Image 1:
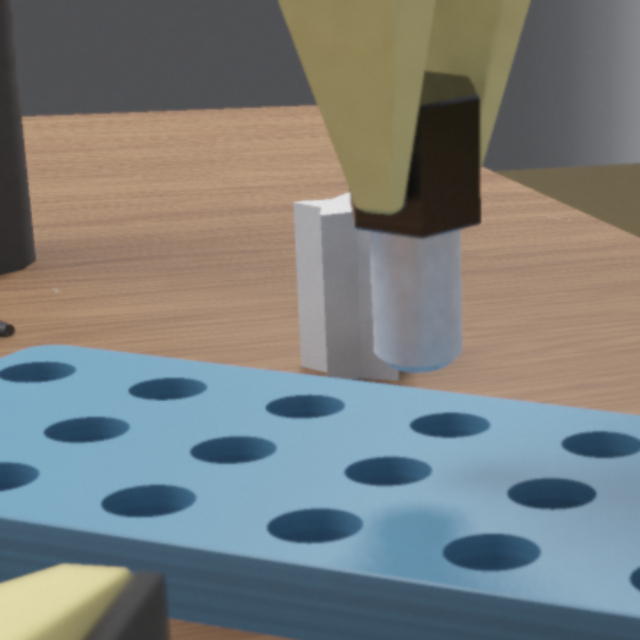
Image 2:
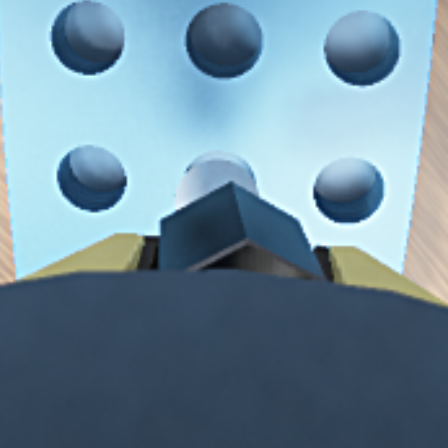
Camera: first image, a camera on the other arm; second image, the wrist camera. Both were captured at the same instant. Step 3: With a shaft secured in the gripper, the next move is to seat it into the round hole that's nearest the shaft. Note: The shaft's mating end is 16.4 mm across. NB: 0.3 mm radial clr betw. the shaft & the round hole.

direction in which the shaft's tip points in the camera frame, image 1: [-0.04, 0.87, 0.49]
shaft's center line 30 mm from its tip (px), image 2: (229, 259)
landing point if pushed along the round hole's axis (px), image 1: (421, 476)
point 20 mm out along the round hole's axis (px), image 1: (385, 372)
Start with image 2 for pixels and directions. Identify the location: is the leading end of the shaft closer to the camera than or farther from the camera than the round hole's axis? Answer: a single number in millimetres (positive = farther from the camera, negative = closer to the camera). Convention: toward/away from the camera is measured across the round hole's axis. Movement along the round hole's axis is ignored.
-7.1
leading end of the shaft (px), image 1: (418, 359)
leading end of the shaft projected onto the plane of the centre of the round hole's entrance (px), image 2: (221, 156)
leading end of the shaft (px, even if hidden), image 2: (216, 195)
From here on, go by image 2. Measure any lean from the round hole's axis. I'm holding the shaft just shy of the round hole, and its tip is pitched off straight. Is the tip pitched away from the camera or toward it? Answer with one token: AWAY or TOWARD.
AWAY
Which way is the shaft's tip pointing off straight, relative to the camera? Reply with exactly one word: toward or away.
away
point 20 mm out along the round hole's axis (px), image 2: (214, 220)
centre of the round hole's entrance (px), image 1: (388, 471)
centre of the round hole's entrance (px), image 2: (219, 185)
